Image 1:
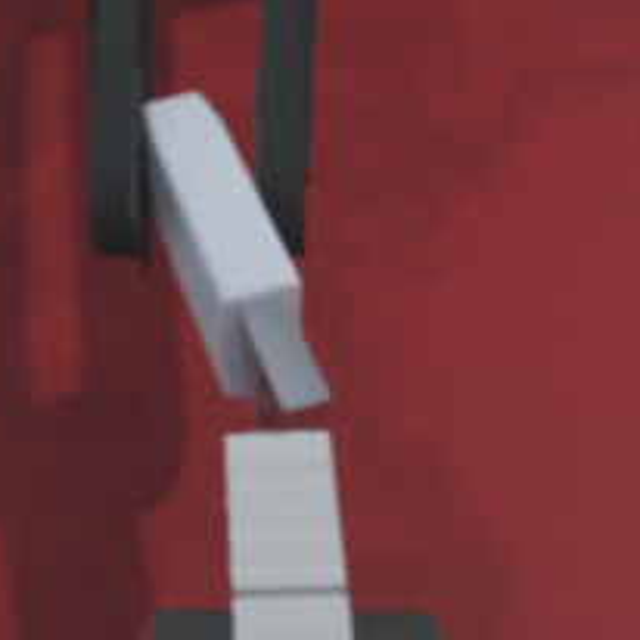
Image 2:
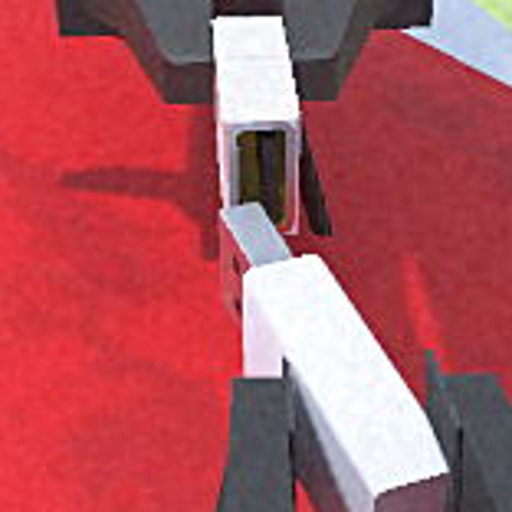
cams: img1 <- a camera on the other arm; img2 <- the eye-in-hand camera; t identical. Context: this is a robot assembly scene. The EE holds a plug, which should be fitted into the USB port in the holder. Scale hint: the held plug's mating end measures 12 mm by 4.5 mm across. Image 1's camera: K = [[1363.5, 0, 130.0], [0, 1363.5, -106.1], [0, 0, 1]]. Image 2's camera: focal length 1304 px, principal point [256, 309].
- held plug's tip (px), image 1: [308, 445]
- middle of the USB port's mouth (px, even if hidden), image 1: [279, 487]
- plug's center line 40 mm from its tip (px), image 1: [179, 152]
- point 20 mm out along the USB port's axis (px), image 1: [263, 296]
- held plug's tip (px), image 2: [239, 250]
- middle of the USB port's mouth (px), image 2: [262, 180]
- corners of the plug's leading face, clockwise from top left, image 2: [217, 208], [258, 199], [259, 288], [220, 298]
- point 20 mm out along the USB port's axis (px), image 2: [277, 293]
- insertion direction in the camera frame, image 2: [-0.07, -0.63, 0.77]
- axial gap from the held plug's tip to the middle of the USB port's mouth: 0.67 cm
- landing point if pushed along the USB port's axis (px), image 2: [235, 214]
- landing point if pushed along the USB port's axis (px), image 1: [315, 516]

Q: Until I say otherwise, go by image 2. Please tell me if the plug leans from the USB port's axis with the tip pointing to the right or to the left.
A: left

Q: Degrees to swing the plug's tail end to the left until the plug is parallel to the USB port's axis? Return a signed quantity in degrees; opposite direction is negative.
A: +16

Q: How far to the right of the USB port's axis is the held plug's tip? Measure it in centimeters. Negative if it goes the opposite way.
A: -0.34

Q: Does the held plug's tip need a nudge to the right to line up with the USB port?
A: yes

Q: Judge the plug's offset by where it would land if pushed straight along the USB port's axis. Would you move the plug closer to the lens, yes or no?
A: Yes

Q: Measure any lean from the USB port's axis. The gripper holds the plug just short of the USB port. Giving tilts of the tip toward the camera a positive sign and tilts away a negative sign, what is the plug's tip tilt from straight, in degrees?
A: +2°

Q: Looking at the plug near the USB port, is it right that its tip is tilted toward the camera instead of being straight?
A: Yes

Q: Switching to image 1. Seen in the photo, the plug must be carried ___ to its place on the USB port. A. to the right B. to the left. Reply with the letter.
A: B

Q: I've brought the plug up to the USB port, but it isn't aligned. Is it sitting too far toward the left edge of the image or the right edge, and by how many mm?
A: The right edge, 2.9 mm
